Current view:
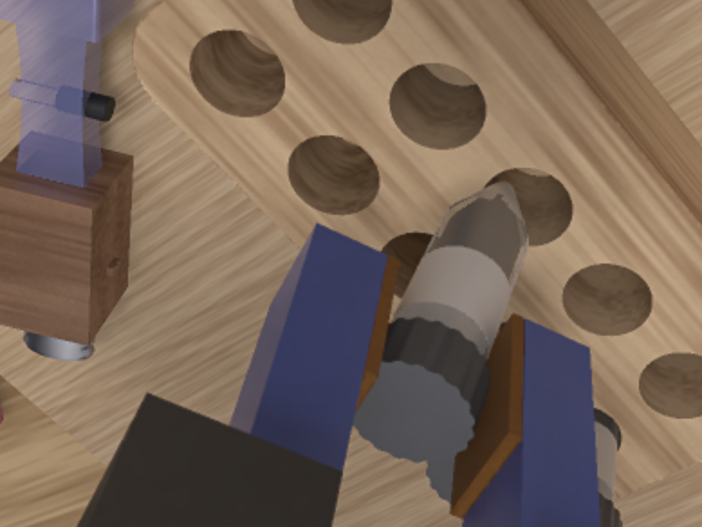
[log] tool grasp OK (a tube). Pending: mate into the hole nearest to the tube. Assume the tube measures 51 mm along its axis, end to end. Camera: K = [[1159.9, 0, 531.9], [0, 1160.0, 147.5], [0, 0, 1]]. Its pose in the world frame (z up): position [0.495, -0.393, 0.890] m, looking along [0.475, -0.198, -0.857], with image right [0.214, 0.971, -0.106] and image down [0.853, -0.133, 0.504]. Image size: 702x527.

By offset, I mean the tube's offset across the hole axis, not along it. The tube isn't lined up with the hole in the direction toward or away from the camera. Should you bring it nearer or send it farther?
Farther

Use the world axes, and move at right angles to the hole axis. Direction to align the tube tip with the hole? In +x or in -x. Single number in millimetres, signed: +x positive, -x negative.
4.1

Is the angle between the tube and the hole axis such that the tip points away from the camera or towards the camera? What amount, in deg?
2.9° towards

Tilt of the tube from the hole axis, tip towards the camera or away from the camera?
Towards

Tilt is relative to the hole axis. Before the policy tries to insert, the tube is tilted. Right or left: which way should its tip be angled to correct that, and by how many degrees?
Left, 6.0 degrees

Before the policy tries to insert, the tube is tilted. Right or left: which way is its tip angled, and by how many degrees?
Right, 6.0 degrees

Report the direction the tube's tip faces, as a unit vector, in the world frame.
[-0.01, 0.12, -0.99]

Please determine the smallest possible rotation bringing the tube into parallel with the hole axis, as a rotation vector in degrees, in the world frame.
[-7, 0, 0]

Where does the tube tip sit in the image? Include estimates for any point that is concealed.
[503, 190]

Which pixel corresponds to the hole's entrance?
[525, 207]

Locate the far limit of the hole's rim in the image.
[517, 245]

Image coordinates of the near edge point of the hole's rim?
[534, 168]

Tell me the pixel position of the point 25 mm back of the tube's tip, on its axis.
[462, 286]

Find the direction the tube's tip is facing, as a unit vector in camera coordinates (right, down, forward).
[0.22, -0.52, 0.83]

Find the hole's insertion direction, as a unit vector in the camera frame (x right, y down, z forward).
[0.11, -0.50, 0.86]

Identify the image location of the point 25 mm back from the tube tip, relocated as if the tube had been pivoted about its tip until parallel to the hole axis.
[481, 284]

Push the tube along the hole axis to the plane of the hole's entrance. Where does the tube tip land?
[504, 189]

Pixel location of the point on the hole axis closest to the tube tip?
[525, 209]
